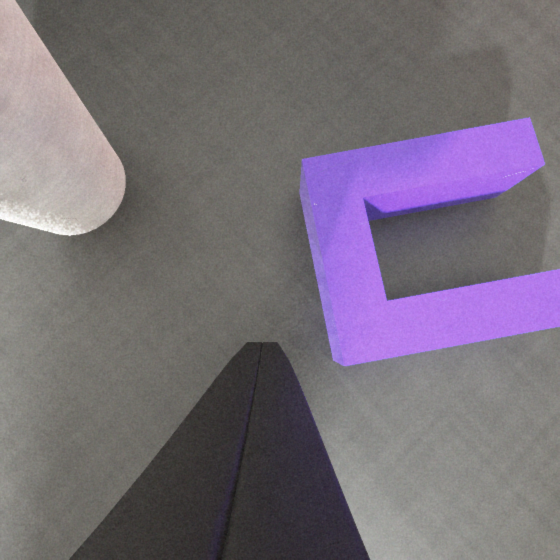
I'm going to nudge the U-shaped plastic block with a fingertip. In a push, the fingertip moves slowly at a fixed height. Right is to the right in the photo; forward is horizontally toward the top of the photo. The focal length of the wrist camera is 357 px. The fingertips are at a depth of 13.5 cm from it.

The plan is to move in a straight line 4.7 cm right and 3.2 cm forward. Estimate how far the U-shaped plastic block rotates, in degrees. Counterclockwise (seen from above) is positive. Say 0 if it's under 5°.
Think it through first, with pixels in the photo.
The push goes from (262, 348) to (383, 264).
In the photo, it goes mostly right.
The center of mass is at (410, 249). Projected to the push's height, it's at (419, 242).
The push's line passes through the center of mass.
Pushing right, through the center of mass, slides it with almost no turn.
Answer: 0

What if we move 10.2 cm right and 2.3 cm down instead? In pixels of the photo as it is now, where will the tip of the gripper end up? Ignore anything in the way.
(500, 347)
